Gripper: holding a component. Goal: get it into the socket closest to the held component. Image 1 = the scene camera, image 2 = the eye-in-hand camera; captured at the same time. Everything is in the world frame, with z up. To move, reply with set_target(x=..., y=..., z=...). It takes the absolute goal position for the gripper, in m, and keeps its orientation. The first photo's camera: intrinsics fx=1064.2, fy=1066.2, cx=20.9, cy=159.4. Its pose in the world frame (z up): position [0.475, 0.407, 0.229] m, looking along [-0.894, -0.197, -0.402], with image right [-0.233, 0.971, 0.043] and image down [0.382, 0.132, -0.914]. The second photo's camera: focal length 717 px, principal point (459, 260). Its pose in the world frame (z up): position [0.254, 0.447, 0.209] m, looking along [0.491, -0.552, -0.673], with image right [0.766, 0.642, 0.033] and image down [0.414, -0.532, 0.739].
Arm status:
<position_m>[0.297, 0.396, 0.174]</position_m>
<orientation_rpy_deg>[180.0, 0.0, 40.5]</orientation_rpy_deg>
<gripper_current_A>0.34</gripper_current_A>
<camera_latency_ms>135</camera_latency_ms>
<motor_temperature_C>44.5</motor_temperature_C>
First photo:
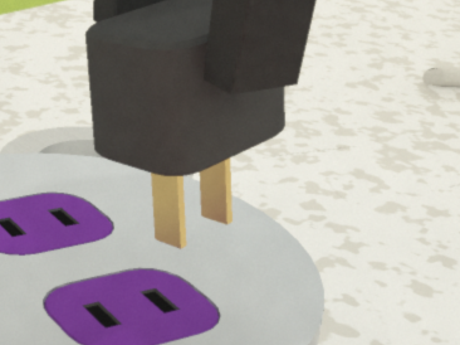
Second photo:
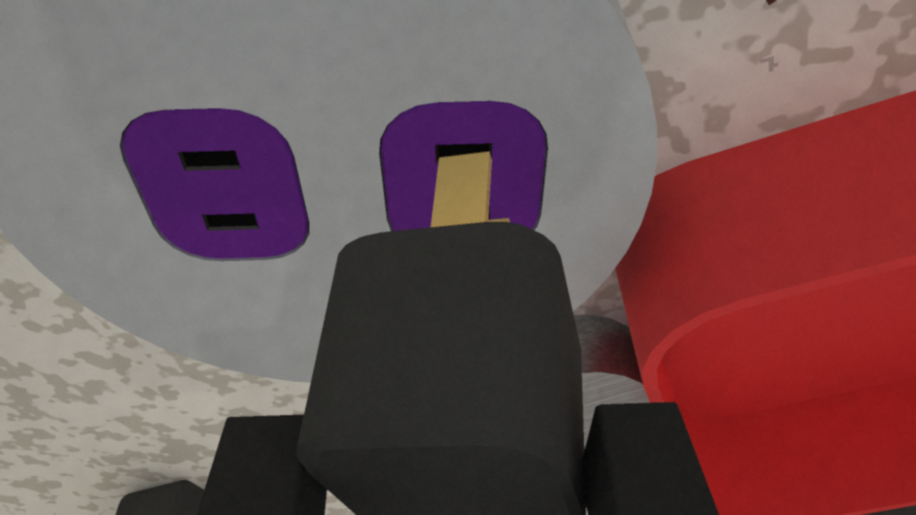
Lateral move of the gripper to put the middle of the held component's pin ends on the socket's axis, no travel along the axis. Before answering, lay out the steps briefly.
Now at [0.297, 0.396, 0.174]
Move by [0.007, -0.010, 0.000]
x: 0.297 + 0.007 = 0.304
y: 0.396 - 0.010 = 0.386
z: 0.174 + 0.000 = 0.174
=> set_target(x=0.304, y=0.386, z=0.174)
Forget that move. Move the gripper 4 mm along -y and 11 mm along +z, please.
set_target(x=0.297, y=0.392, z=0.185)
